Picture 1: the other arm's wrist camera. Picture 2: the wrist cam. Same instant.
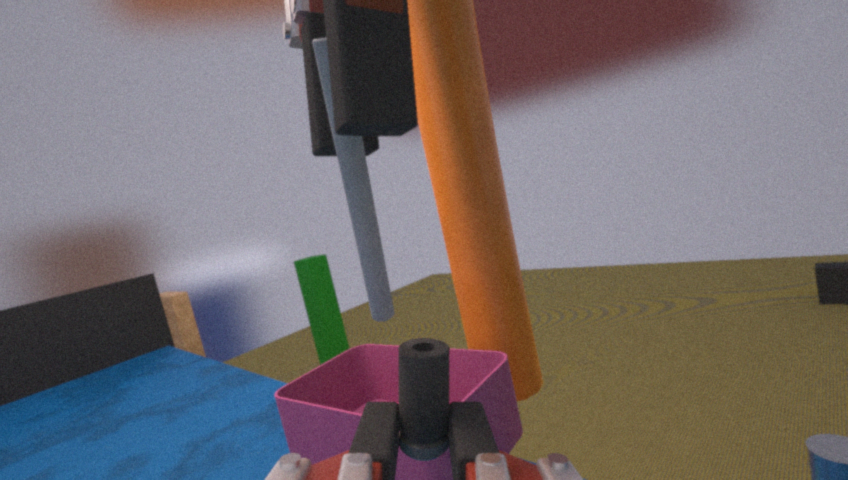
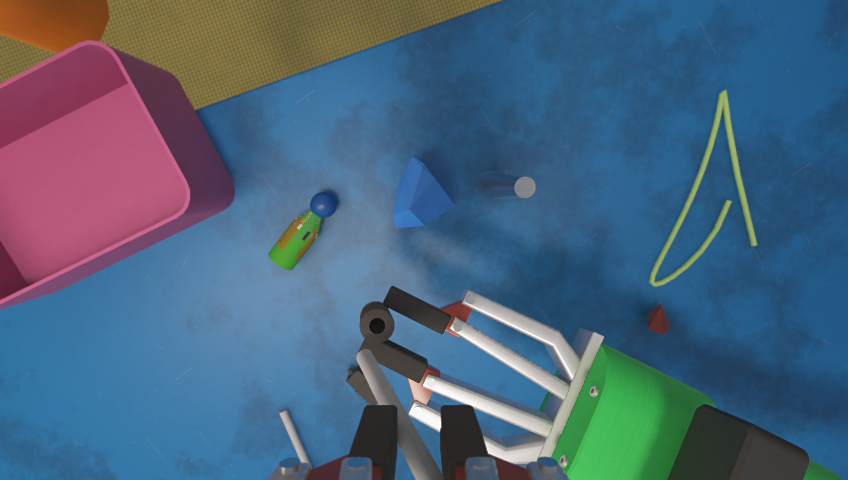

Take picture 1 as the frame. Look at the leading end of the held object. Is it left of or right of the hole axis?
Left

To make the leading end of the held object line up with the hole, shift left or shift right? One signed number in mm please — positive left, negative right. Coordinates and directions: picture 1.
-12.4

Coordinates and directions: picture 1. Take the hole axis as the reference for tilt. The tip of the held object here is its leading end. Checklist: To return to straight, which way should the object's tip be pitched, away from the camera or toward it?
The tip should be pitched 19° toward the camera.

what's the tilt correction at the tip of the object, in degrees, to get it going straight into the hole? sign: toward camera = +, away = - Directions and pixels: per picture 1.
+19°

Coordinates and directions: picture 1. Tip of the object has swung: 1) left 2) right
2

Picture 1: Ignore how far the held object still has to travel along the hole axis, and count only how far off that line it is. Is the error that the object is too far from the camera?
Yes

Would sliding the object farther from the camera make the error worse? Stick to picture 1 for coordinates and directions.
Yes

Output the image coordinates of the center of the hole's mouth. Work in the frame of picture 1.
(424, 346)

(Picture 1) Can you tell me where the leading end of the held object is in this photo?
(383, 315)

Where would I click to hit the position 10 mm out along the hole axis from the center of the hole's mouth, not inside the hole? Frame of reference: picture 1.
(424, 315)

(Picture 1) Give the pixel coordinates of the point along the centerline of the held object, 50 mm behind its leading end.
(351, 155)

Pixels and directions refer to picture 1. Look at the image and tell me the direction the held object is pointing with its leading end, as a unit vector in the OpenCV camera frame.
[0.12, 0.88, 0.46]

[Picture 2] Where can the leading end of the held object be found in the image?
(364, 356)

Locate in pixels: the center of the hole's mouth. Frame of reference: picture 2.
(377, 326)

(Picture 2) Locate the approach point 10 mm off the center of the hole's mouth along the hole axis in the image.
(378, 329)

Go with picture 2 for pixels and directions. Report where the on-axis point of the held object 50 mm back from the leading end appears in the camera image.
(403, 429)

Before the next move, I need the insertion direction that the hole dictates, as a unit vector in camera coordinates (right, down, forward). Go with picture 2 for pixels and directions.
[-0.14, 0.04, 0.99]

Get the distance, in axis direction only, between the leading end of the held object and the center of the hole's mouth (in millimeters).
10.0 mm

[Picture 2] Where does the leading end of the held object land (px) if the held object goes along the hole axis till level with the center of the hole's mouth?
(364, 350)

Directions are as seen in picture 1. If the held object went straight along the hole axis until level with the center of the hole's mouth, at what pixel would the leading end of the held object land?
(383, 346)
